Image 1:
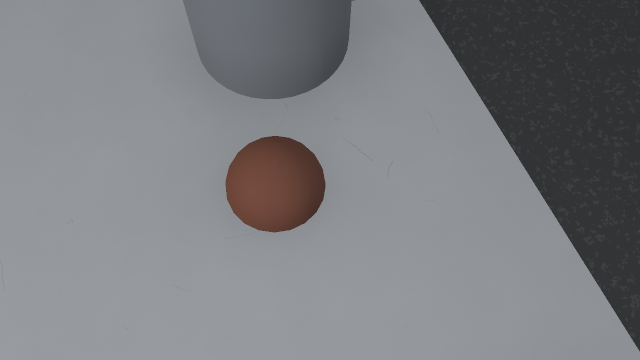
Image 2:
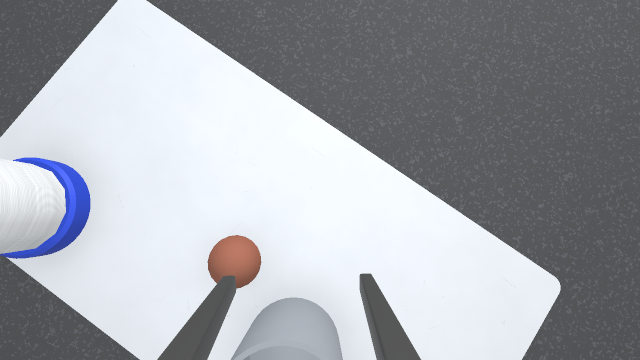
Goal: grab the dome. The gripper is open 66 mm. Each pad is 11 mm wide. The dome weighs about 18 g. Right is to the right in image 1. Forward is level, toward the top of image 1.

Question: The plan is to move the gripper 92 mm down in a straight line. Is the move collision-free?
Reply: Yes.
